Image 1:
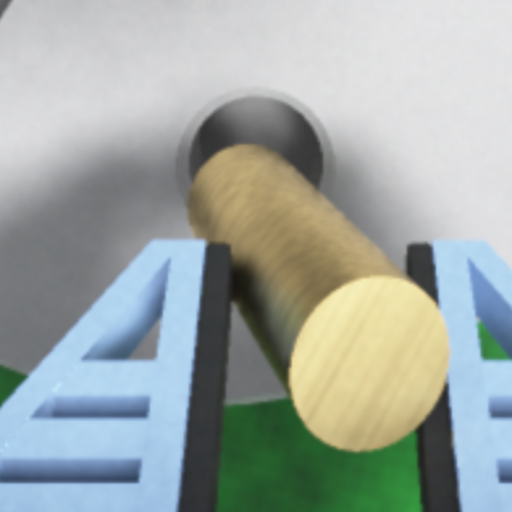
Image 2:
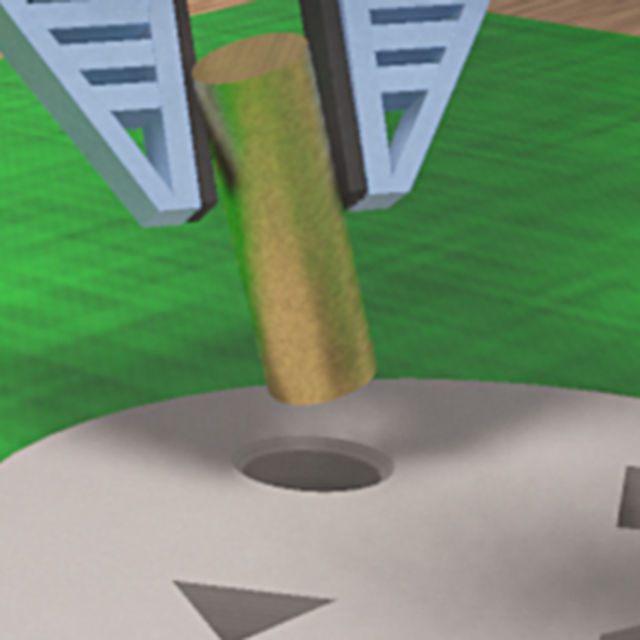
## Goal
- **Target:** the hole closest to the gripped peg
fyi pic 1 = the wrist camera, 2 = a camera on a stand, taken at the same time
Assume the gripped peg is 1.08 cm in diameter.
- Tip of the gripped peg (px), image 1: (244, 202)
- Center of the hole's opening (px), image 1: (255, 166)
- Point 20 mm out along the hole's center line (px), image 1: (241, 241)
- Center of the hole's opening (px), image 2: (312, 463)
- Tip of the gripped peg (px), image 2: (322, 377)
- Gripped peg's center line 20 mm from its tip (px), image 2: (279, 191)
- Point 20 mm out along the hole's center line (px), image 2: (329, 267)
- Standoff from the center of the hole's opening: 8.7 mm
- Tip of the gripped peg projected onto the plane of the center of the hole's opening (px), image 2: (314, 460)
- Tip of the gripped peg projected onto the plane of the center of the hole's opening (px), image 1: (250, 173)
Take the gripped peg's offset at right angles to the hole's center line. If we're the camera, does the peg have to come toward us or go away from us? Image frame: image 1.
toward us
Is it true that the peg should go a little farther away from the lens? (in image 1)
No
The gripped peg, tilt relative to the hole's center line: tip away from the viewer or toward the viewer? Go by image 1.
Away
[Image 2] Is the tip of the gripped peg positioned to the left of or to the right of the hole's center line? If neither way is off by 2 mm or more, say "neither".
neither
